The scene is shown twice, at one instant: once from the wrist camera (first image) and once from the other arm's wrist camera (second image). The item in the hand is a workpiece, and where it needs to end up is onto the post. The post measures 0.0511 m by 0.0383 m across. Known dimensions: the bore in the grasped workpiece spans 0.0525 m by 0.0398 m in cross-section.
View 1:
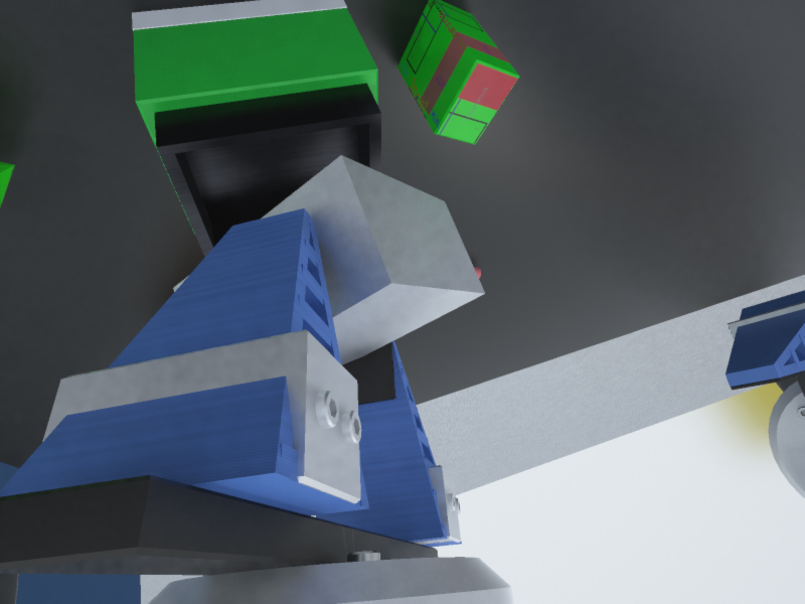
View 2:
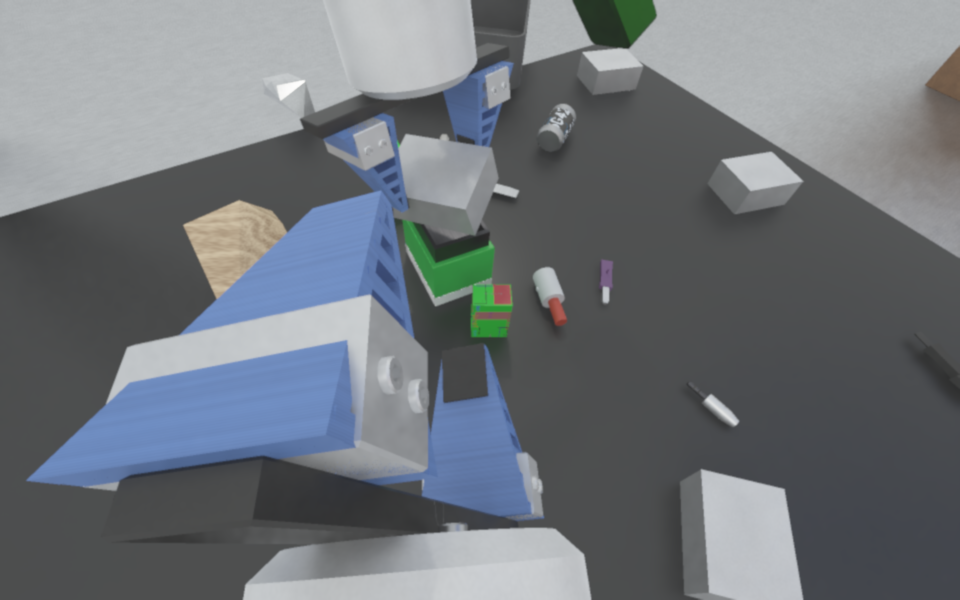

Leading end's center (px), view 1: (314, 241)
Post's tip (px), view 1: (286, 192)
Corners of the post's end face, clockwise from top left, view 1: (156, 147), (381, 113), (380, 224), (206, 259)
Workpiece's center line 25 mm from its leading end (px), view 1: (347, 335)
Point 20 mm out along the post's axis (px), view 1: (301, 248)
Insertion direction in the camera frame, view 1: [-0.30, -0.79, 0.53]
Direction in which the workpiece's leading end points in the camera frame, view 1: [-0.35, -0.90, 0.25]
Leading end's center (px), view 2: (446, 198)
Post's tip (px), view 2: (446, 214)
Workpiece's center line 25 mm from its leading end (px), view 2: (434, 171)
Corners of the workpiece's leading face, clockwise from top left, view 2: (419, 164), (498, 178), (475, 235), (393, 217)
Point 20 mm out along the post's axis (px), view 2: (446, 190)
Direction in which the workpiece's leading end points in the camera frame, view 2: [0.17, 0.39, 0.90]
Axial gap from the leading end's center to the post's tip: 17.2 mm
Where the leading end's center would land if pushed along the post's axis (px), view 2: (446, 218)
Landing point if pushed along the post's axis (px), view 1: (301, 194)

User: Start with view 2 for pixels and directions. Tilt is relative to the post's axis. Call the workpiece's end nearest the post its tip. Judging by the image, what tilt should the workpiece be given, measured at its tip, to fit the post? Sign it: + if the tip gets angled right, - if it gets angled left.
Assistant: -14°

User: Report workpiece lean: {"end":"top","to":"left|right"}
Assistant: {"end":"top","to":"left"}

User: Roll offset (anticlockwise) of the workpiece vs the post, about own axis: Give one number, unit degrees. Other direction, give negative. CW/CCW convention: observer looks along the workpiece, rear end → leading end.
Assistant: 43

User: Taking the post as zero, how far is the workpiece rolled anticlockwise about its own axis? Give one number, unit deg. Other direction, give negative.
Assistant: 43

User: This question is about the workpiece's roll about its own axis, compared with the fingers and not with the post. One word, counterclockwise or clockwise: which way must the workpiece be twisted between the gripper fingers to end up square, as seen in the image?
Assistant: clockwise

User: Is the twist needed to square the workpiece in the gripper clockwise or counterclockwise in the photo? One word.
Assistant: clockwise

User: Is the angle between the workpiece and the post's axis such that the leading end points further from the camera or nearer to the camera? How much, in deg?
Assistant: Further, 11°

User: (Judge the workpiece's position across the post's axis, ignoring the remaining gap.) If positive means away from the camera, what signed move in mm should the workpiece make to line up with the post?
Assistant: +3.9 mm

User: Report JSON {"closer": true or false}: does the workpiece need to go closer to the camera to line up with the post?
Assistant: {"closer": false}

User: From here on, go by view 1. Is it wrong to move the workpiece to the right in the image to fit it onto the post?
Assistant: Yes

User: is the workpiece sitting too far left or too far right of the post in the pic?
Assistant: too far right
